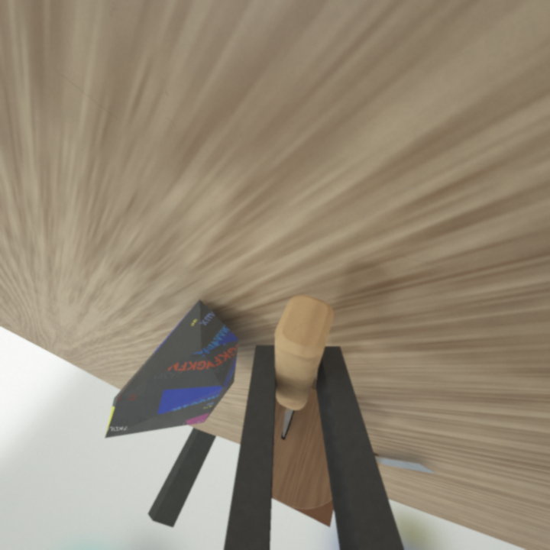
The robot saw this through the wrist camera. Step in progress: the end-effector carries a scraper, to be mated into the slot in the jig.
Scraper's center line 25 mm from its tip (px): (290, 410)

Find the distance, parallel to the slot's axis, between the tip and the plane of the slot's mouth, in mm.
Can't tell exactly from nearly end-on: roughly 0 to 14 mm. A look from the side would settle it.
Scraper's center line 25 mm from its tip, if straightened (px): (290, 410)

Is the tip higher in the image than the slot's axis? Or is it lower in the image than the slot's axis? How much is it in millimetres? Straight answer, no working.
0.1 mm higher

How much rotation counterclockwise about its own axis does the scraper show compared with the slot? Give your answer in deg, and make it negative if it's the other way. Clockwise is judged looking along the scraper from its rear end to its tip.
0
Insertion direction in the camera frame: [-0.02, 0.62, 0.79]
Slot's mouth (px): (289, 419)
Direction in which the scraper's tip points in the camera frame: [-0.02, 0.62, 0.79]

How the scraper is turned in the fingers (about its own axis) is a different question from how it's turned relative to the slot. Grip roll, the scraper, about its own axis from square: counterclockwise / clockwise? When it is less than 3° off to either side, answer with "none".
Clockwise
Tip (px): (289, 419)
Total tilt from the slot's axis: 0°
